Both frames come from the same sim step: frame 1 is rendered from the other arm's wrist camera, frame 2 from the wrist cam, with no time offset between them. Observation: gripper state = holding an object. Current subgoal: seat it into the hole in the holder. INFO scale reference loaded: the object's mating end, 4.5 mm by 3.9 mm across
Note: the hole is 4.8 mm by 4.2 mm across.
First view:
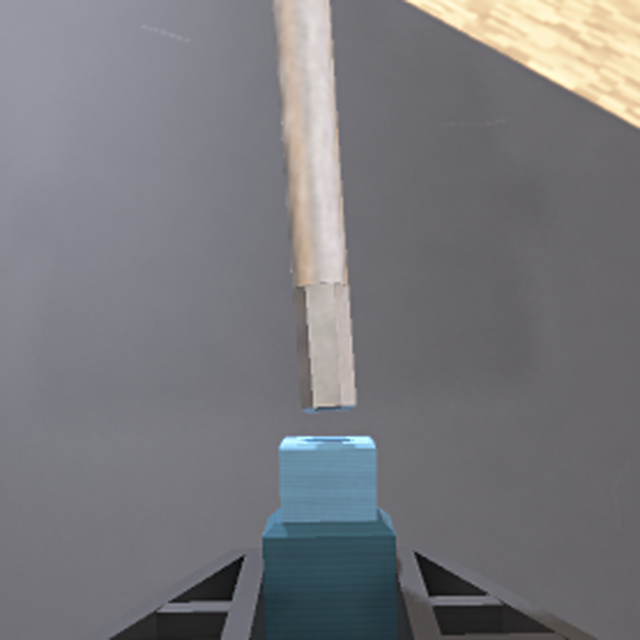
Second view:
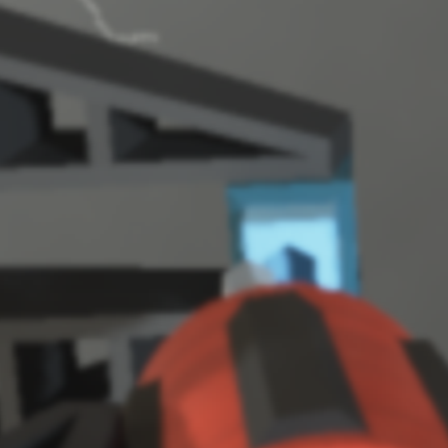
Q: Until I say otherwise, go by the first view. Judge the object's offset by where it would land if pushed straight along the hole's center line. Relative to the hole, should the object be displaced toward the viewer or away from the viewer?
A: Away from the viewer
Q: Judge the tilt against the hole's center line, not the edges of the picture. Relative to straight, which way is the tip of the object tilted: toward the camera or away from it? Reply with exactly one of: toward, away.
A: toward
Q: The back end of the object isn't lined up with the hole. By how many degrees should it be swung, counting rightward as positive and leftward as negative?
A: +3°
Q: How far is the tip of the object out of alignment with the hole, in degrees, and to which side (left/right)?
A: 3 degrees, right
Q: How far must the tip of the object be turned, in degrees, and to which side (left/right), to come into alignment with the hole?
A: 3 degrees, left
